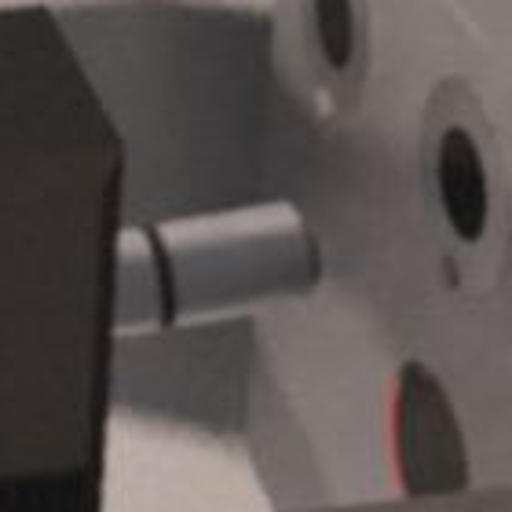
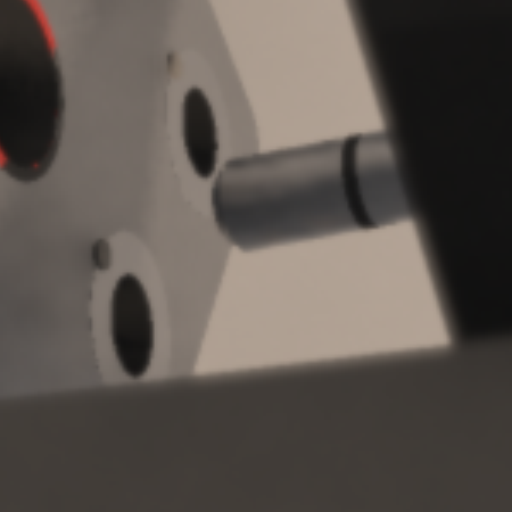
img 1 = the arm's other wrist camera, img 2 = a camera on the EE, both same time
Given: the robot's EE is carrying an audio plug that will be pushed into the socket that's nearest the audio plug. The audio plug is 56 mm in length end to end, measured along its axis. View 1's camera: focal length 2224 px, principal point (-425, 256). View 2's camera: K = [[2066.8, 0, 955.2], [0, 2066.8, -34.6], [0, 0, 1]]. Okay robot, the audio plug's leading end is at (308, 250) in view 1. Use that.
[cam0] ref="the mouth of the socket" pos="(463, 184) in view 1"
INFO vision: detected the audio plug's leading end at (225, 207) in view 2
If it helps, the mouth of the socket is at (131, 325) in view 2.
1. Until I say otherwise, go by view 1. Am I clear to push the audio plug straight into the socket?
Not yet. Move the audio plug 2.6 mm toward the top of the picture and 6.3 mm toward the viewer. Then push it straight in.
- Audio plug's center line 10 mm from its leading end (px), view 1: (145, 279)
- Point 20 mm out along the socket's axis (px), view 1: (122, 232)
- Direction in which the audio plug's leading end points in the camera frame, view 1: [0.98, -0.17, -0.03]
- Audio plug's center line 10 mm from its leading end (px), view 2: (373, 179)
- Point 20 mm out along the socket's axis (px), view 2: (430, 281)
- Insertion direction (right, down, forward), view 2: [-0.99, 0.15, -0.01]
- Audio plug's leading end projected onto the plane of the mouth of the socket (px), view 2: (115, 224)
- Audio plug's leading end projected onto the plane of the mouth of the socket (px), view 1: (428, 234)

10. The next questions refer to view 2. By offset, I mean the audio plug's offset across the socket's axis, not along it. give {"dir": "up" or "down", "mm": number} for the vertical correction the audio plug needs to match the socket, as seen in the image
{"dir": "down", "mm": 6.8}

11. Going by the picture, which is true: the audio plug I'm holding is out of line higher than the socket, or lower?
higher
